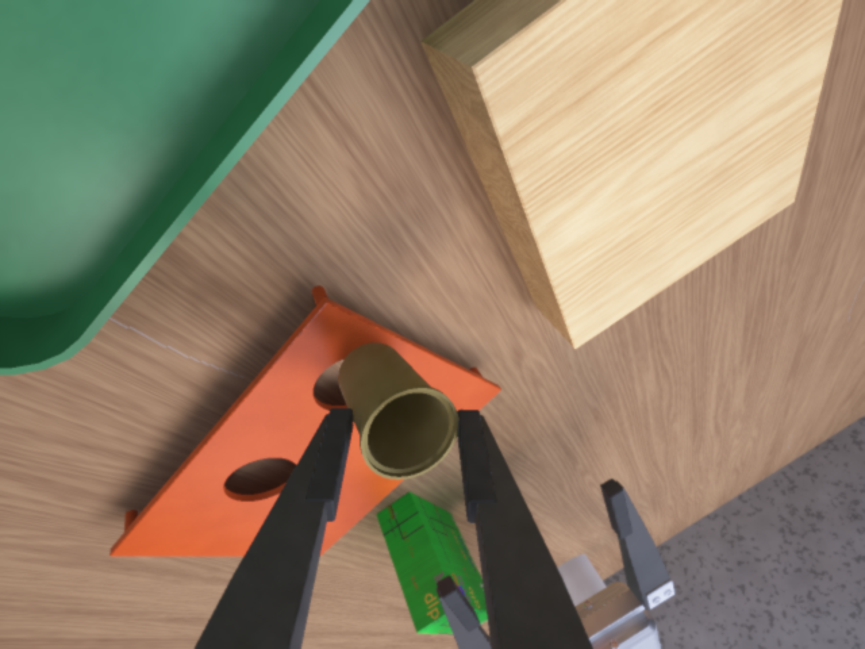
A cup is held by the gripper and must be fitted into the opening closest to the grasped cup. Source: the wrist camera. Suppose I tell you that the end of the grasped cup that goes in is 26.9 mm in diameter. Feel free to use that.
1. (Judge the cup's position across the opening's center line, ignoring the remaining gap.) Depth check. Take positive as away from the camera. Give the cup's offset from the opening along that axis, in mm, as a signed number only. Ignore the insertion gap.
-7.6
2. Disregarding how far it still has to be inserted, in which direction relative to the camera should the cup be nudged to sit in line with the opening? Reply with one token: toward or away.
away
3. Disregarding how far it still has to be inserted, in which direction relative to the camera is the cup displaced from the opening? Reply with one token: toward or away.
toward
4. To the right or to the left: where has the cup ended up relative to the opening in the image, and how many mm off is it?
To the right, 8.8 mm
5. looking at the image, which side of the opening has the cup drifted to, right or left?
right
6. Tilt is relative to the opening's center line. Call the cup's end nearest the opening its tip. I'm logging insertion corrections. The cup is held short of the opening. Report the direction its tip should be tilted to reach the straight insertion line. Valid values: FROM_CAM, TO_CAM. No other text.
TO_CAM
